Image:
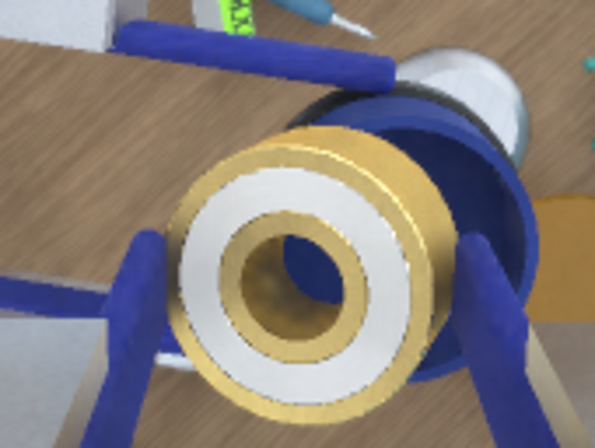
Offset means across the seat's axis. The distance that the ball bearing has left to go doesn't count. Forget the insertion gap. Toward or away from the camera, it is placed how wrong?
Too much toward the camera

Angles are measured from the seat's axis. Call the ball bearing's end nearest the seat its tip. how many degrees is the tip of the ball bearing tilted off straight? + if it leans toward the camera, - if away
-6°

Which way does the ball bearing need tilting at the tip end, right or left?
Left

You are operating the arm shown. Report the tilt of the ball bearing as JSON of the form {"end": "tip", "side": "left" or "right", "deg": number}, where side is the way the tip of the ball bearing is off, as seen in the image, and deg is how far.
{"end": "tip", "side": "right", "deg": 19}

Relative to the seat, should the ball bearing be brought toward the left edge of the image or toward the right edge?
It should be brought toward the right edge.

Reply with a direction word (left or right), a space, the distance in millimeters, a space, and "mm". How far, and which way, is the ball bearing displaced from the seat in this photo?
left 10.4 mm
